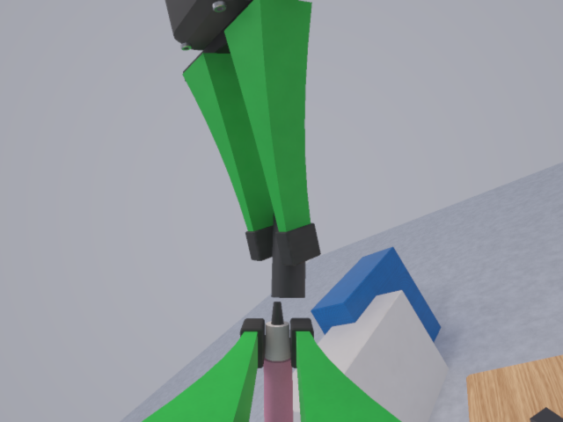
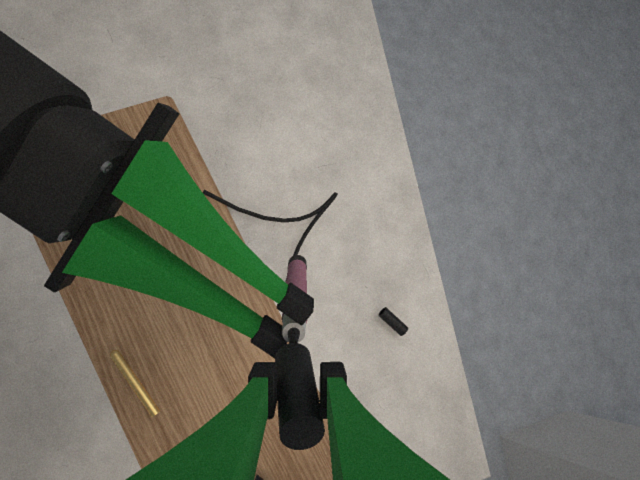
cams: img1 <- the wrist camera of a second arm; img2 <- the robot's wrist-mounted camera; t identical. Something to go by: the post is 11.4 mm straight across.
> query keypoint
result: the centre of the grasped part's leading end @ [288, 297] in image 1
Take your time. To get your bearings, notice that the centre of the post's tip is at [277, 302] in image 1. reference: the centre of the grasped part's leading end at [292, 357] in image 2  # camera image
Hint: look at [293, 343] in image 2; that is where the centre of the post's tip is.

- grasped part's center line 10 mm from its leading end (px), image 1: [288, 274]
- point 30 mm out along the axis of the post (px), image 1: [276, 233]
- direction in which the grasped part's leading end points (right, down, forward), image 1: [-0.02, 0.98, -0.22]
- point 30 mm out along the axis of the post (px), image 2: [291, 386]
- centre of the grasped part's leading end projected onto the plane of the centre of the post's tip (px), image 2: [292, 355]
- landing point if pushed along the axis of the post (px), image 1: [288, 300]
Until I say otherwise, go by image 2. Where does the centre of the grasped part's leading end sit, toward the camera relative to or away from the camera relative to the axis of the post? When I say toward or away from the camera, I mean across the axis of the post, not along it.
away
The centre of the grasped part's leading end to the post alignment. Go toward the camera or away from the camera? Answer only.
toward
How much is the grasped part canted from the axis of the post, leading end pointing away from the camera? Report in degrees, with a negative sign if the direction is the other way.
-6.6
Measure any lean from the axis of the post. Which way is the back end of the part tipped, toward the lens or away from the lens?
Away from the lens
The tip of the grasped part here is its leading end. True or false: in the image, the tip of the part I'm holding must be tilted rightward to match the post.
True
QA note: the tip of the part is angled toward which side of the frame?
Left
